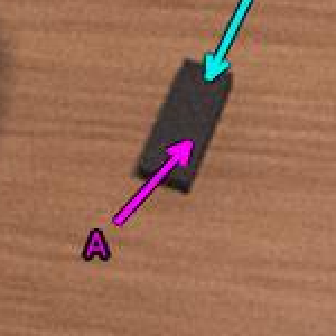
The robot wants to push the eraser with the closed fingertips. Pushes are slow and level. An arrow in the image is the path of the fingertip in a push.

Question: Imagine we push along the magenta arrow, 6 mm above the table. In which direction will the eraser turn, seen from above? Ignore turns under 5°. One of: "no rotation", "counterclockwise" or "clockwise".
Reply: counterclockwise
